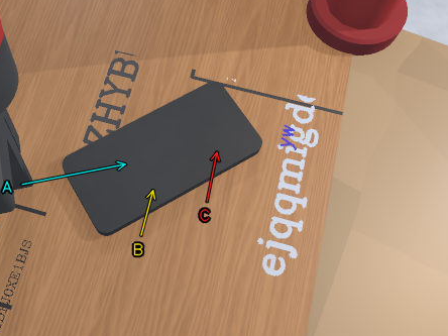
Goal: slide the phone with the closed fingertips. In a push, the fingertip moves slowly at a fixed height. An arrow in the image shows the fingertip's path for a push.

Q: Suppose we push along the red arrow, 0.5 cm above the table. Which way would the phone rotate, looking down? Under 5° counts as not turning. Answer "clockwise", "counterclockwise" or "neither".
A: counterclockwise
